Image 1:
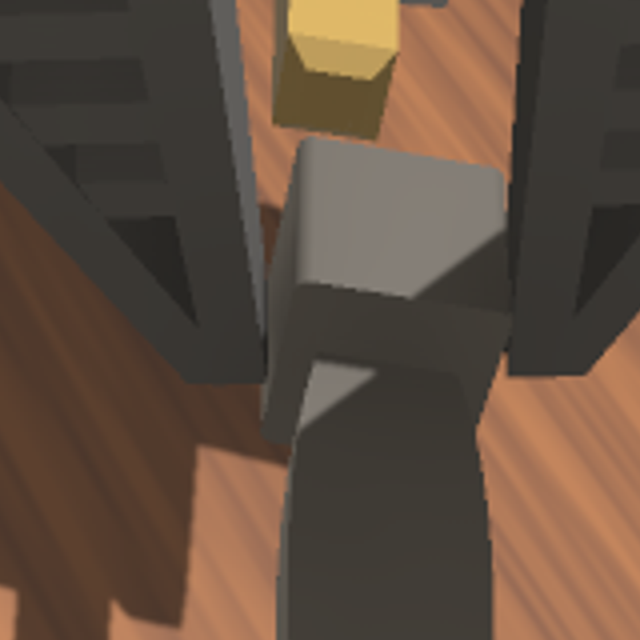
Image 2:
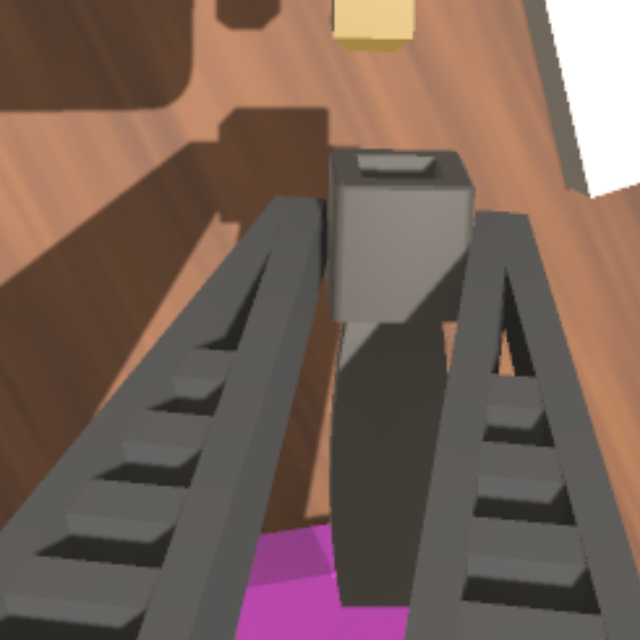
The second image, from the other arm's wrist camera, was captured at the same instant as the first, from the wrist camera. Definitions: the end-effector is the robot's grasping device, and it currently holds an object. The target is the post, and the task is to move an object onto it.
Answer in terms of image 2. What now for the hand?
Shift the object 2.9 mm to the left and 0.7 mm nearer to the camera. Then slide it straight on.
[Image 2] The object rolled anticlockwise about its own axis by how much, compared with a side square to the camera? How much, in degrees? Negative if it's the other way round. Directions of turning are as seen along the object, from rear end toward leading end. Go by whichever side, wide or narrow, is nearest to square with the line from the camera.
-6
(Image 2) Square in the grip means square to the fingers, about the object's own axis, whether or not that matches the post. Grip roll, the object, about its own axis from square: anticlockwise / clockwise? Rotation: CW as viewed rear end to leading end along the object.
Clockwise
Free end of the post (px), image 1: (333, 102)
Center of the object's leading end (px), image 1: (382, 232)
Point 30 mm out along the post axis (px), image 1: (332, 457)
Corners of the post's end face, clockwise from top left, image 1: (307, 69), (371, 80), (359, 134), (296, 124)
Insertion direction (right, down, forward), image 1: [0.00, -0.81, 0.58]
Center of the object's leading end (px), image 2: (400, 166)
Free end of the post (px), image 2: (370, 47)
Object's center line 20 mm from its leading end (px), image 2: (391, 379)
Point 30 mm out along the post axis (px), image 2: (359, 375)
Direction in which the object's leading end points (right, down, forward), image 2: [0.04, -0.96, -0.27]
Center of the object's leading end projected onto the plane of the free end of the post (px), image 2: (404, 46)
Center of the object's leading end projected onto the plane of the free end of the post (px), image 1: (380, 116)
